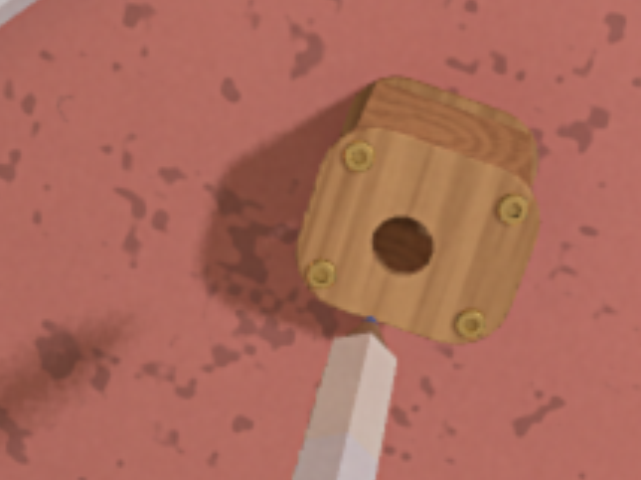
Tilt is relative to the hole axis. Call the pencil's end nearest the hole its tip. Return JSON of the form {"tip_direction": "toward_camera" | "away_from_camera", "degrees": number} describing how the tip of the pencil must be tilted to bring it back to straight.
{"tip_direction": "away_from_camera", "degrees": 2}
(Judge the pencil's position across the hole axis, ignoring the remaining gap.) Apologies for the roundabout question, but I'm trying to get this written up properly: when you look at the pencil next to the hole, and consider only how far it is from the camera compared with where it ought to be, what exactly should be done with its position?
Move it farther from the camera
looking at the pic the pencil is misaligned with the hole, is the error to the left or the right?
to the left
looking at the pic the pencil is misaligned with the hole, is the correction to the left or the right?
to the right
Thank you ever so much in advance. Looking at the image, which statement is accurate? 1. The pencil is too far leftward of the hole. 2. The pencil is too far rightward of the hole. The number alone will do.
1
